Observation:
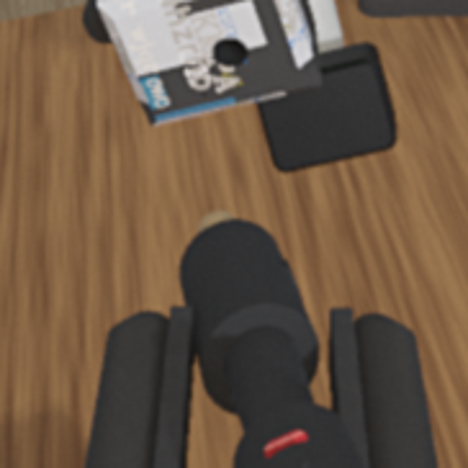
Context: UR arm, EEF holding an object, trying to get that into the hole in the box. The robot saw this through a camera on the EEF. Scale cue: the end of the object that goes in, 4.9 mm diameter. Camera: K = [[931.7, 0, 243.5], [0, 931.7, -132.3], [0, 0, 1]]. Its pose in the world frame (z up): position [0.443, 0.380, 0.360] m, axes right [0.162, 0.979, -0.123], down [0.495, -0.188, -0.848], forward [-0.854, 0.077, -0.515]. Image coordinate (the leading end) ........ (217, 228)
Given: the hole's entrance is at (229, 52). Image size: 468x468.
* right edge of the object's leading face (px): (237, 227)
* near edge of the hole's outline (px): (230, 36)
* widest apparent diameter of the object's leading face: 42 px
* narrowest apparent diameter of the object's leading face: 37 px
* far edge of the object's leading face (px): (217, 248)
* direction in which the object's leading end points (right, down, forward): [-0.19, -0.13, 0.97]
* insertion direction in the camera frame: [0.02, -0.41, 0.91]
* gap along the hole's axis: 26.0 mm
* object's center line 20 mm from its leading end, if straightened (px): (208, 382)
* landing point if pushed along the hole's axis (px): (225, 91)

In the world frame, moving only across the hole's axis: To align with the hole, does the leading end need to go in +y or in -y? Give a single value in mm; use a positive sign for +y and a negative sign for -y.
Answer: 1.6

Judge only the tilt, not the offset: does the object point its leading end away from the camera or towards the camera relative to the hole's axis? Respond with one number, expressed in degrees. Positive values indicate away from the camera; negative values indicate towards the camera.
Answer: 17

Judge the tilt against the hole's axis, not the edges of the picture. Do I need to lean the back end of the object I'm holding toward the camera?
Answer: No.

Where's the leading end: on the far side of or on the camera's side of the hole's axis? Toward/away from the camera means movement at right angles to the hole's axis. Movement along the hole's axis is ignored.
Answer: far side

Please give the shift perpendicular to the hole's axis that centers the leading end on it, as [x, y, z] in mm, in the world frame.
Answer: [-0.6, 1.6, 6.5]

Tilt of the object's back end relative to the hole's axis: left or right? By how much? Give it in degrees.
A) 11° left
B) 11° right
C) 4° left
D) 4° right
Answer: B

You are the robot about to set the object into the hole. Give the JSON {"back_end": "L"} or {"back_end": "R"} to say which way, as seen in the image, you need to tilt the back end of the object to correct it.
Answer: {"back_end": "L"}
